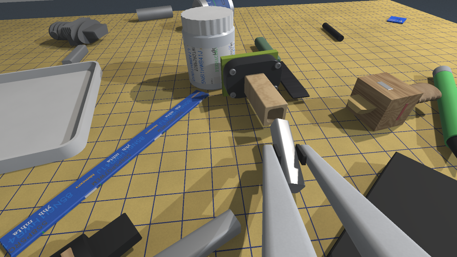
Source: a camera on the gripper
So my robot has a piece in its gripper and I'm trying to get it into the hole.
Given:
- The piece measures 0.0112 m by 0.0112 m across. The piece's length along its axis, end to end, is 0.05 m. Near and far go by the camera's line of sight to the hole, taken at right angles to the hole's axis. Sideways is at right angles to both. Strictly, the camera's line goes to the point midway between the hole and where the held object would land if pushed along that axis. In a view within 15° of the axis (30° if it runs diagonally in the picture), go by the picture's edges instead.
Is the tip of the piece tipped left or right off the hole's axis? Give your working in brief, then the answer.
Tip at [279, 124]
50 mm back along its center line: [292, 187]
If it were straight, that would be at [315, 180]
The difference has a component of 23.5 px left
At about 1.77 px/mm, that's 23.5 / 1.77 = 13.3 mm
Its back end leans asin(13.3 / 50) = 15° that way, so its tip points right
Answer: right

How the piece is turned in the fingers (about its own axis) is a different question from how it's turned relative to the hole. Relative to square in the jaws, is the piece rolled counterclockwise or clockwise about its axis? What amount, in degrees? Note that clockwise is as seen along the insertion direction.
clockwise, 18°

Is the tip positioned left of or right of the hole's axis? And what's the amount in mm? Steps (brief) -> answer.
Tip at [279, 124], hole at [275, 115]
Gap along the axis ≈ 8.1 mm
Pushed straight in, it lands at [274, 117]
Its miss has a component of 1.9 px left
Scale that way ≈ 1.35 px/mm
Offset = 1.9 / 1.35 = 1.4 mm
Answer: left, 1.4 mm

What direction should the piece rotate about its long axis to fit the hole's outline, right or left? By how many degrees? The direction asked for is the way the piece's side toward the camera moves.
left, 17°

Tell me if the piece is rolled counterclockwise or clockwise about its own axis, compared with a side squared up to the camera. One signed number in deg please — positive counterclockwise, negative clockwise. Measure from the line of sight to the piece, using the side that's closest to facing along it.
-34
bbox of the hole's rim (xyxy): [266, 106, 284, 123]
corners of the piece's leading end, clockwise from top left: [275, 117], [289, 120], [282, 130], [268, 127]
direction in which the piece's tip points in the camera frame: [-0.01, -0.75, 0.66]
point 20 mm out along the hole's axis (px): [287, 132]
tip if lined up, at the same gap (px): [279, 121]
